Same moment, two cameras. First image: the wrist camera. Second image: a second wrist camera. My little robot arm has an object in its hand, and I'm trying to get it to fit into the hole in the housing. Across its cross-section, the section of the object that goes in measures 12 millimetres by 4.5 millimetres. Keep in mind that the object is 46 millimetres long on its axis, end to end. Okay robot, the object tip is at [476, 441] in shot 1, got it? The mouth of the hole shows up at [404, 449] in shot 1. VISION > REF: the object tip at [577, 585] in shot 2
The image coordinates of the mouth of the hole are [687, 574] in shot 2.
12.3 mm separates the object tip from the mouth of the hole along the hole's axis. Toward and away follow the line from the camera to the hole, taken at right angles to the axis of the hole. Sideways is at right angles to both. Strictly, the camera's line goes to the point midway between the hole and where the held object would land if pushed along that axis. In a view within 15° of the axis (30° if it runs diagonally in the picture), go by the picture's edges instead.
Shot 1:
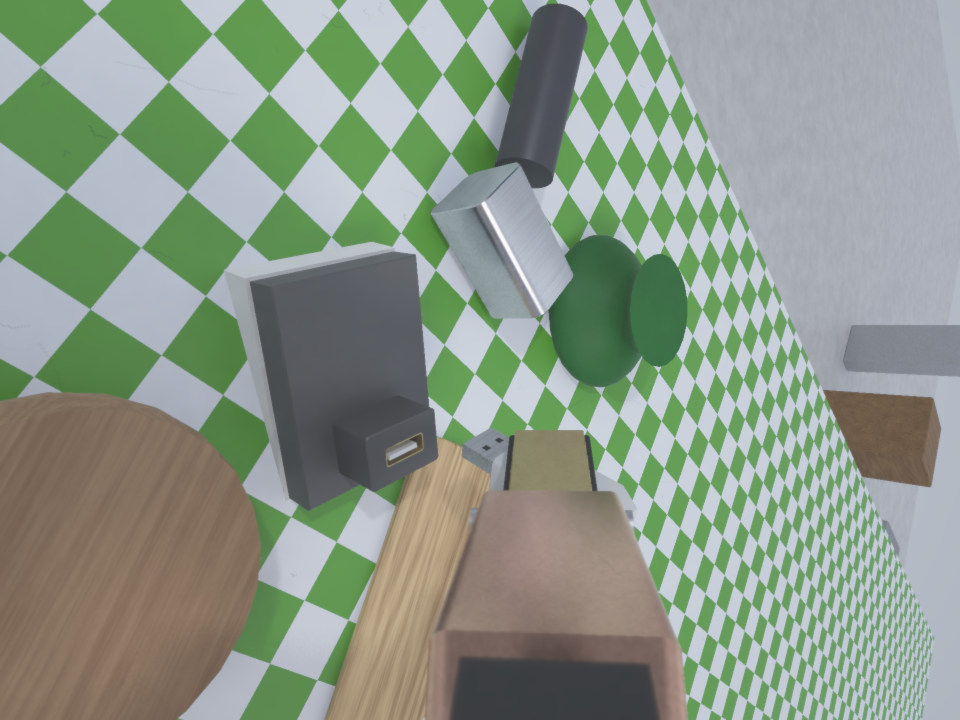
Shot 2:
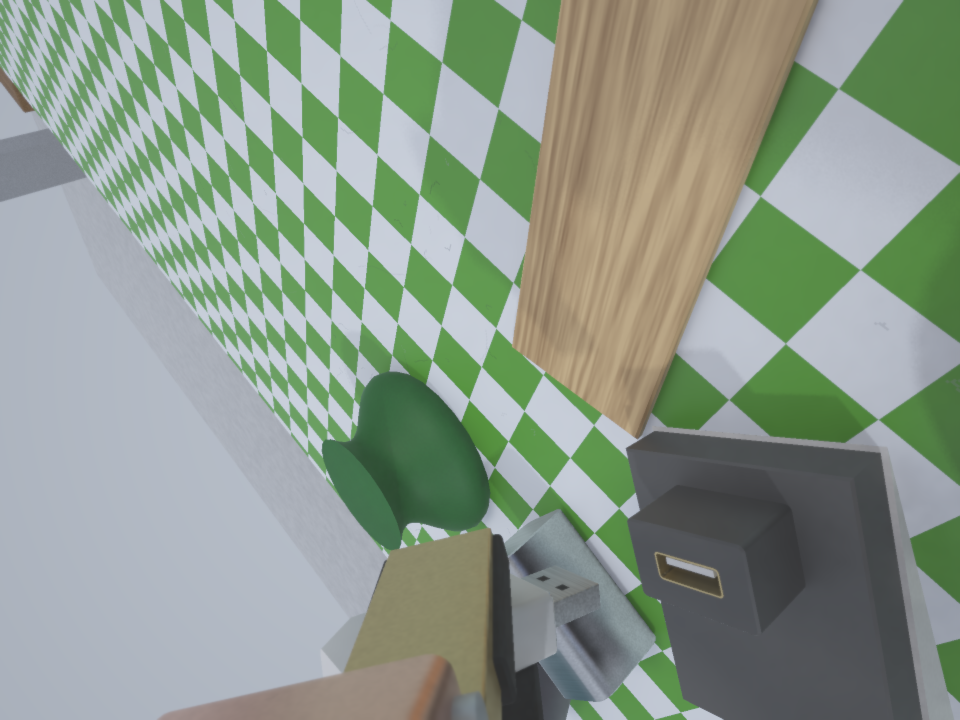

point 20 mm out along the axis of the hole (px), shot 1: [456, 473]
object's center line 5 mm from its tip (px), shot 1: [490, 449]
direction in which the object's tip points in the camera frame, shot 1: [-0.75, -0.37, 0.55]
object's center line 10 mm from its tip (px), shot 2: [534, 602]
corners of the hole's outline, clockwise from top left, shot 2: [655, 552], [716, 570], [722, 597], [661, 577]
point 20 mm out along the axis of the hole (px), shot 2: [612, 637]
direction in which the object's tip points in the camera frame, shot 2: [0.83, -0.11, 0.54]
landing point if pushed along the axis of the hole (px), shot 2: [620, 553]
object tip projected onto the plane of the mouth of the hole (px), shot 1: [445, 429]

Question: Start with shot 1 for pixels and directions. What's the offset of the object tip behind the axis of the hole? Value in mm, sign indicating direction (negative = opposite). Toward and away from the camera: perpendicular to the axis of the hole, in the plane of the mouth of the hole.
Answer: 12

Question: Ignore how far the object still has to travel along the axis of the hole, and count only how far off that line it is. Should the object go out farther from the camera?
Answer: No

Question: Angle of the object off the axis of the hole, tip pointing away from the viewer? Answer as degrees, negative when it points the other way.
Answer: -9

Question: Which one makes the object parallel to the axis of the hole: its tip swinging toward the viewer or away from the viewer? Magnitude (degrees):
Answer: 9° away

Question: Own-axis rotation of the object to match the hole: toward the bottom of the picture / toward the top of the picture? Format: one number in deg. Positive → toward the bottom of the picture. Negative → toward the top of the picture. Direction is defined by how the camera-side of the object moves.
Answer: 0
